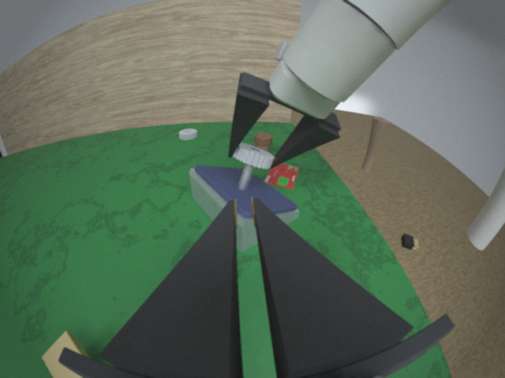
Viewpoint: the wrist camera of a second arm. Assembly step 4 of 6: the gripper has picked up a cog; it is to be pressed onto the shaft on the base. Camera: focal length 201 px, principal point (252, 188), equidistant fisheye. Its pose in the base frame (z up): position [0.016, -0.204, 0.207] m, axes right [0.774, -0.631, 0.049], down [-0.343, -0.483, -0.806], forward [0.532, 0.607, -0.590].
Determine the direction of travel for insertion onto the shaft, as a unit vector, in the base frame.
[-0.38, 0.00, -0.93]
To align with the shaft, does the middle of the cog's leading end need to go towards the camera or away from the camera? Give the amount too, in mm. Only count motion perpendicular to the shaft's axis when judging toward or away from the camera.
Hard to tell from this view: probably between 8 mm towards and 15 mm away. I'd look again from closer, or from another side.
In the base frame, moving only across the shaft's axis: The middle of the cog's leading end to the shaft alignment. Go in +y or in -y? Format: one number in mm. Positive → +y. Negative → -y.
-1
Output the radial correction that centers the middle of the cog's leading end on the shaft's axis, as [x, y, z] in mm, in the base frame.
[1.1, -0.7, -0.5]
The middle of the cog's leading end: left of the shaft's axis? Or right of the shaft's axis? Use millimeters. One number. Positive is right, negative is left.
-1
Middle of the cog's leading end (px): (251, 160)
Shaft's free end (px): (250, 165)
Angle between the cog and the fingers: 38°
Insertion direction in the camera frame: [-0.34, 0.88, 0.35]
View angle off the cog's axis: 77°
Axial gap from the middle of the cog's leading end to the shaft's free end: 7 mm
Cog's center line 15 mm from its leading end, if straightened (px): (255, 149)
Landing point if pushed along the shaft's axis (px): (249, 165)
